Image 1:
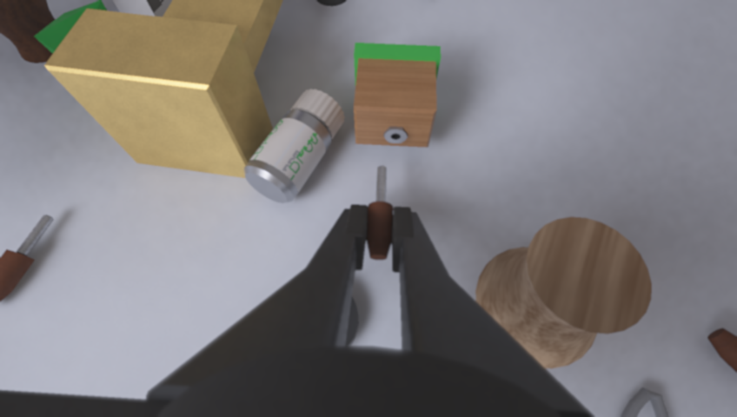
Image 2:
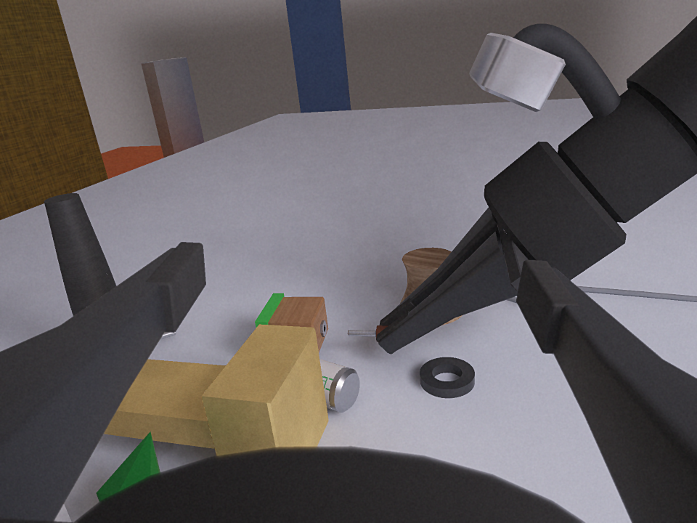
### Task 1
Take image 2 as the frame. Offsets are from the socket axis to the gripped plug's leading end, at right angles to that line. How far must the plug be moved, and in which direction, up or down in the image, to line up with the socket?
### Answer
2.6 mm up

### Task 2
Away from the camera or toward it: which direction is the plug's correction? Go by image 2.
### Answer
Away from the camera.
